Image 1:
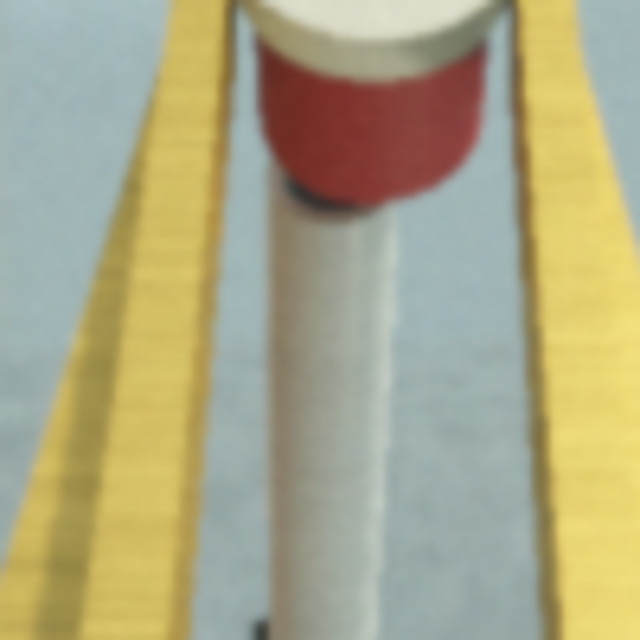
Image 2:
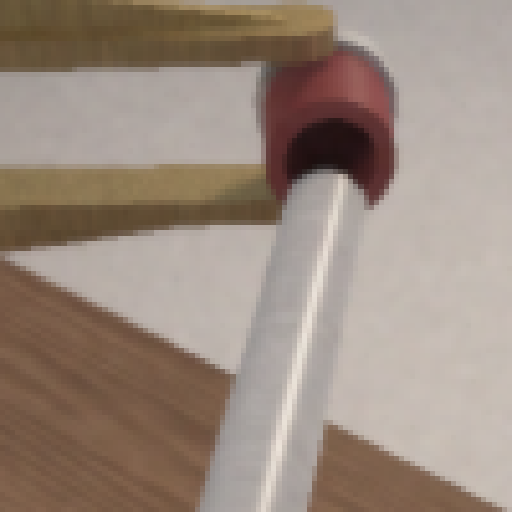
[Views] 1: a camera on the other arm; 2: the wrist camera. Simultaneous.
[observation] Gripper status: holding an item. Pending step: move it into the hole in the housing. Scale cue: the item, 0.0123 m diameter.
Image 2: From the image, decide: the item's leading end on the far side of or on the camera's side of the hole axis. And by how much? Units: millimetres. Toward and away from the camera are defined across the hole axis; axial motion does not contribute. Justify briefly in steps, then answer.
Image 2: tip at (325, 209), hole at (330, 162)
Image 1: tip at (332, 173), hole at (370, 108)
Let g be the gap along the axis, d the offset away from image 2's camera, and s the offset to the right in image 2
s ≈ -1.3 mm
In image 2 it looks 6.7 mm out along the axis: 0.44 g + 0.9 d + 0.01 s = 6.7
In image 1 it looks 5.9 mm out along the axis: 0.6 g - 0.05 d - 0.8 s = 5.9
Solving: g = 8.4 mm, d = 3.4 mm
=> Far side, 3.4 mm
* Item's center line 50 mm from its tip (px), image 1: (324, 503)
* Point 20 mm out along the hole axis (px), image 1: (368, 234)
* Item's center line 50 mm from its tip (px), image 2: (278, 405)
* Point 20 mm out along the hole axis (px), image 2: (336, 226)
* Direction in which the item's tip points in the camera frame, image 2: [0.18, -0.66, 0.73]
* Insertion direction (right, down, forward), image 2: [0.02, -0.65, 0.76]
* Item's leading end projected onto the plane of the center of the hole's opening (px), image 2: (323, 183)
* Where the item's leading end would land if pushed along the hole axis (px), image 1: (332, 117)
